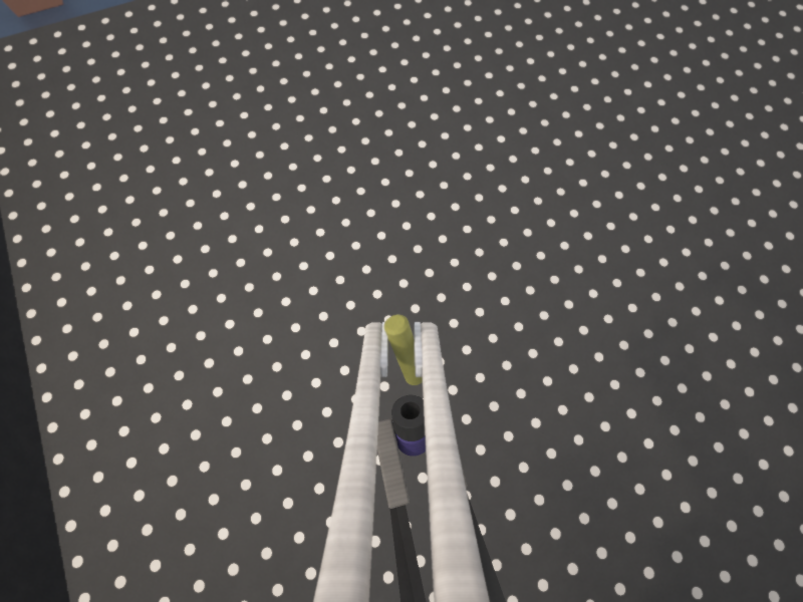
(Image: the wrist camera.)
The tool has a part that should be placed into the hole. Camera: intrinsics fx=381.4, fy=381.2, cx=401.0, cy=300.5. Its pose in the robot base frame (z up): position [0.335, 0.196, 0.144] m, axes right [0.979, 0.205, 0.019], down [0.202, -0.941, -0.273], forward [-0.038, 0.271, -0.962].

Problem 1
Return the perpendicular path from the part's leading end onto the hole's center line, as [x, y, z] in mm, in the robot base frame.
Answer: [-2.9, -1.6, 0.3]

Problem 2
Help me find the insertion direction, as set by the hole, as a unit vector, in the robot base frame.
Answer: [0.20, -0.50, -0.84]

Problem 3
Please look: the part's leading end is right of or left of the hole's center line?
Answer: Right

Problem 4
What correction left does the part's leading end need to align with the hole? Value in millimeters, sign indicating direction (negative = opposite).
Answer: 3.2

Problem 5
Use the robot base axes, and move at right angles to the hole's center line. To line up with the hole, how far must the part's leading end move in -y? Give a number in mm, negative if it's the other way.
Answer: 1.6

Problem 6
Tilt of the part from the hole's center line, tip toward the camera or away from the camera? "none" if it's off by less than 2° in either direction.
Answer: Away

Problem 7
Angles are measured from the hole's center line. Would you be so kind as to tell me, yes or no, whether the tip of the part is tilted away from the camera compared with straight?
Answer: Yes

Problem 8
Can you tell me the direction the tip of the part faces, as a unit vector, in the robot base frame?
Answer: [0.31, -0.37, -0.88]
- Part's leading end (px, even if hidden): [415, 377]
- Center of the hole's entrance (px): [410, 410]
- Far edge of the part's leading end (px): [414, 370]
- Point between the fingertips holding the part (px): [401, 326]
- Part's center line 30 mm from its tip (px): [396, 325]
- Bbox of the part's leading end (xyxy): [408, 370, 423, 384]
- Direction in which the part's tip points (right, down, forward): [0.22, 0.65, 0.73]
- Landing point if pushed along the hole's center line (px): [418, 407]
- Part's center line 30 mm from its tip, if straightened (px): [410, 315]
